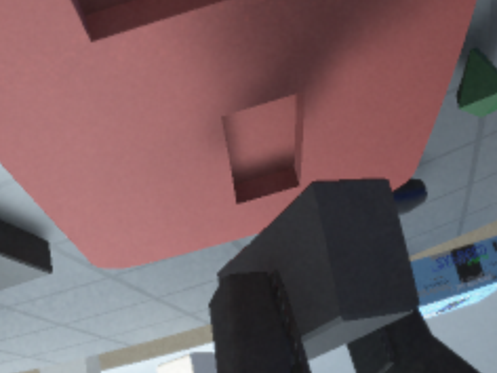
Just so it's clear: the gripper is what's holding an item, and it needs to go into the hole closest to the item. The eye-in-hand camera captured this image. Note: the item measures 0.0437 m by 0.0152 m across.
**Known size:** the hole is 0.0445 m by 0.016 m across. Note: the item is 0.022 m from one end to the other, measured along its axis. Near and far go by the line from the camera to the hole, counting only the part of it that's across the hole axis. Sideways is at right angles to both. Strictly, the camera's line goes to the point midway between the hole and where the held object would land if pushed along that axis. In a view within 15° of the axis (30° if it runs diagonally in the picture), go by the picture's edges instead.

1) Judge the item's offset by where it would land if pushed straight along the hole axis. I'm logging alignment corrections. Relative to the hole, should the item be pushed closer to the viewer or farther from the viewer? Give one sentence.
It should be pushed farther from the viewer.
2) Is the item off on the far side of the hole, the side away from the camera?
No
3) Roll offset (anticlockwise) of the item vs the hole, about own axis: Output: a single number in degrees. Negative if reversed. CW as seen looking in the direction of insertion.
-25
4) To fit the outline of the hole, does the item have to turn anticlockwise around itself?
yes
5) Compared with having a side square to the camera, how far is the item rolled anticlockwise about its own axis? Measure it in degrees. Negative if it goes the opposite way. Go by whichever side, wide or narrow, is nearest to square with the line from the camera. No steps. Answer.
-30
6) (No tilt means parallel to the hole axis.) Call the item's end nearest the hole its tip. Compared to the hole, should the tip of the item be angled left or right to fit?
Left.
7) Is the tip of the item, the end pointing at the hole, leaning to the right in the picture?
Yes
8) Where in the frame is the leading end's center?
[293, 229]
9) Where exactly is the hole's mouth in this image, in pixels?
[266, 156]
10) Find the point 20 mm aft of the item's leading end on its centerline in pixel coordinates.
[313, 335]
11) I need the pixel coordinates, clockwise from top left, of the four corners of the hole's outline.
[221, 116], [304, 91], [300, 185], [236, 204]
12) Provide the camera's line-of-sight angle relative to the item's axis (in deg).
72°
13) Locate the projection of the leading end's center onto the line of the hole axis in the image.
[292, 242]
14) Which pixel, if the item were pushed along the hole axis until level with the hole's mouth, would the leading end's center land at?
[265, 138]
